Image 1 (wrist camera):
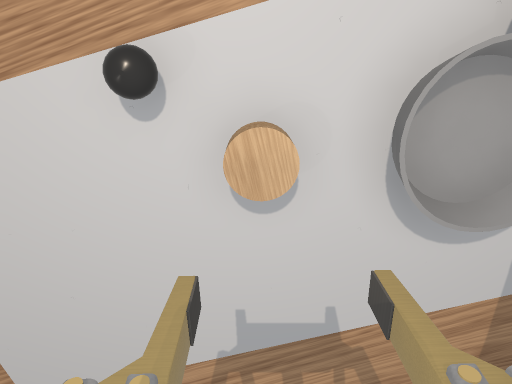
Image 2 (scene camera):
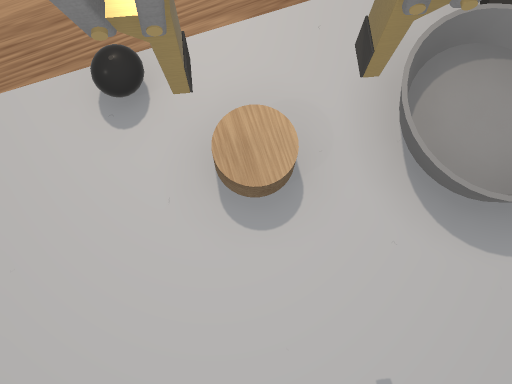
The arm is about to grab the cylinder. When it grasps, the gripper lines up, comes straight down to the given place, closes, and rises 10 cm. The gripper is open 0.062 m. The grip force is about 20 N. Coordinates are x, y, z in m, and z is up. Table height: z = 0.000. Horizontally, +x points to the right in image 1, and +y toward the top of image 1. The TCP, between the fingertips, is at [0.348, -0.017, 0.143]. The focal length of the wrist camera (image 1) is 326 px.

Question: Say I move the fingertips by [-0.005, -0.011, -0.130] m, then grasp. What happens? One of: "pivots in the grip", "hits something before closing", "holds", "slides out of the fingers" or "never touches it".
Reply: slides out of the fingers

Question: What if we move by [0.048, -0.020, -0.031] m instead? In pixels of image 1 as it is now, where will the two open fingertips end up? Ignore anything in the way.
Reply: [312, 283] and [441, 280]

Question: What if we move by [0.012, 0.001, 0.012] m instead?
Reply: [231, 311] and [419, 305]

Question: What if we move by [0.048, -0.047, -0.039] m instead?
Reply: [306, 318] and [422, 314]

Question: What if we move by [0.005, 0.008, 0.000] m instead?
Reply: [212, 273] and [385, 268]
